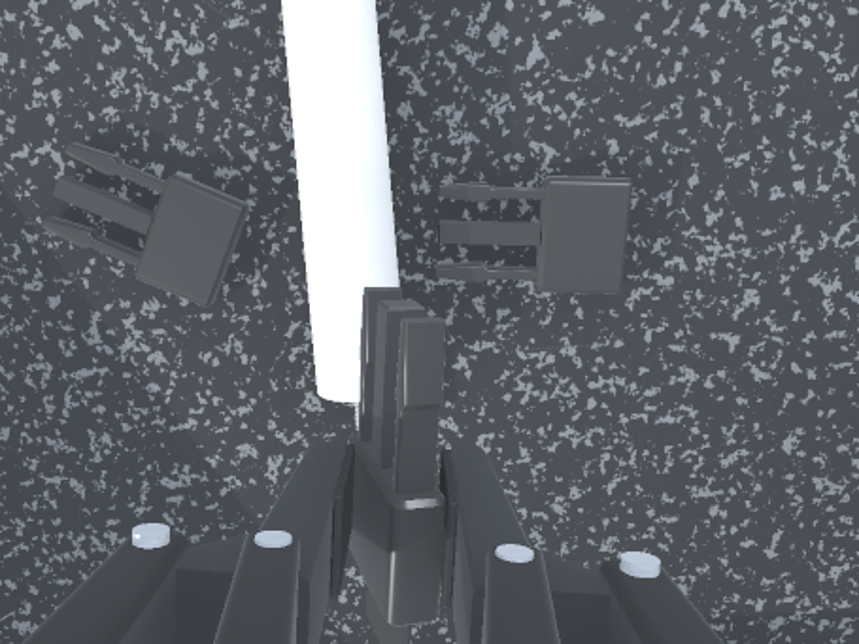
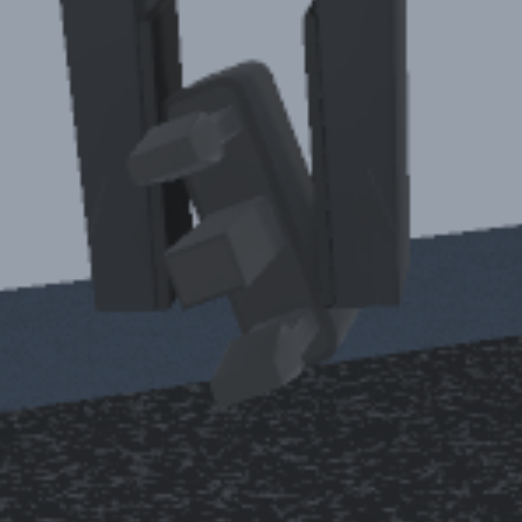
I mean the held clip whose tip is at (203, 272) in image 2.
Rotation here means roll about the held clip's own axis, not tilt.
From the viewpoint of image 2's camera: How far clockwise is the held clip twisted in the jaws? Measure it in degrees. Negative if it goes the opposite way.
-18
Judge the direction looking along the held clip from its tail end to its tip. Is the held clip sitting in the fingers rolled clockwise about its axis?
yes
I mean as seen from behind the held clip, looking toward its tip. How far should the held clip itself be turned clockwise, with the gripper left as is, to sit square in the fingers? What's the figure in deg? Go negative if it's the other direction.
-18
